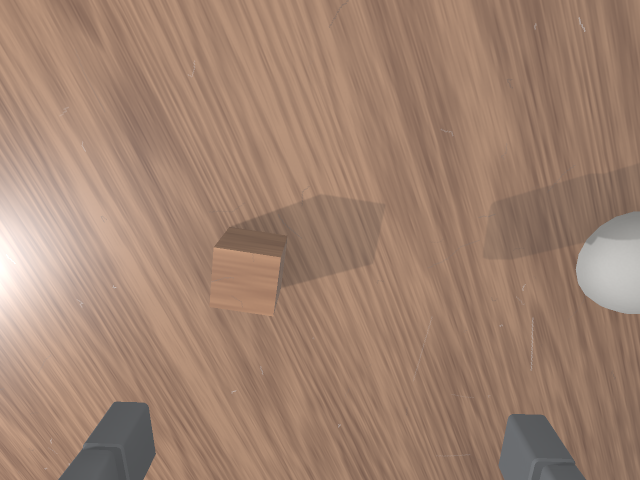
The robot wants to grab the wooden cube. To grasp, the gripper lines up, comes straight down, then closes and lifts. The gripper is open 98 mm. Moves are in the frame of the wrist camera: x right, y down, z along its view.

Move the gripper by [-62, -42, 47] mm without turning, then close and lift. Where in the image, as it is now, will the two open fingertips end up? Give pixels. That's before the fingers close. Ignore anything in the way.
[43, 268] and [290, 274]

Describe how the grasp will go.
It's held firmly, and lifts cleanly.

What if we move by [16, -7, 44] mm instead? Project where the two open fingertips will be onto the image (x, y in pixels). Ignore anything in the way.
[238, 359] and [492, 366]

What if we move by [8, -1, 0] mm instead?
[179, 426] and [529, 437]
